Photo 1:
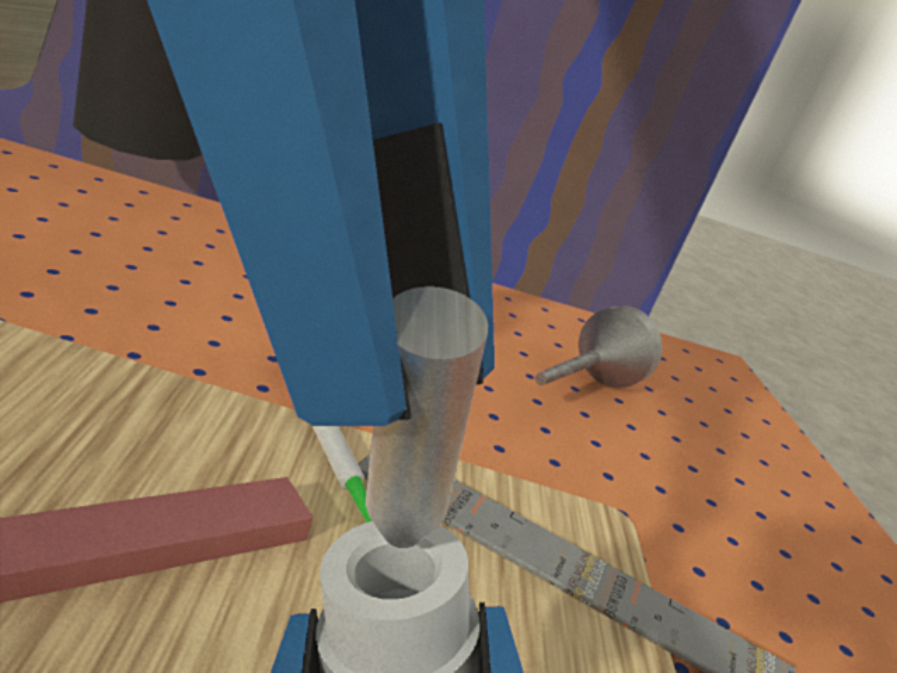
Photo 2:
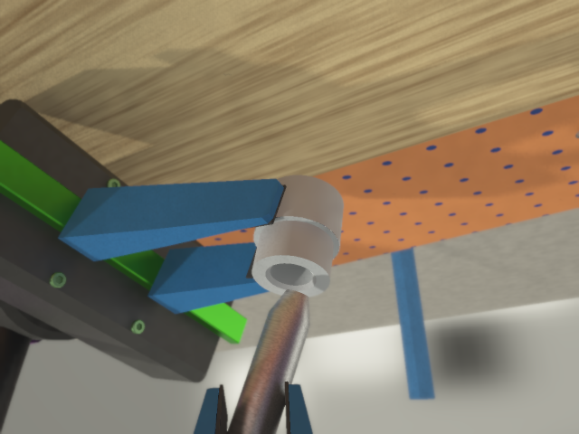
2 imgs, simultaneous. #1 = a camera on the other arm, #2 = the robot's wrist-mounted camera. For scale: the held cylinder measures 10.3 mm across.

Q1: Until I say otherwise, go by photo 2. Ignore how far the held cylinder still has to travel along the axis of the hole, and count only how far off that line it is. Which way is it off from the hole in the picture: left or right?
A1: Right
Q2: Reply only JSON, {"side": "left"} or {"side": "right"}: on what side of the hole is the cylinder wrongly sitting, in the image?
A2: {"side": "right"}
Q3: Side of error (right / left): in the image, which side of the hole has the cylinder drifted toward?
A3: Right
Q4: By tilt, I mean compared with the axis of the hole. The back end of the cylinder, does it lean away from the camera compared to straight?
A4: Yes
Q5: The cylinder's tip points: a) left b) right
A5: b
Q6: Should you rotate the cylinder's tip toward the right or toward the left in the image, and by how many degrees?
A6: Toward the left, 9°
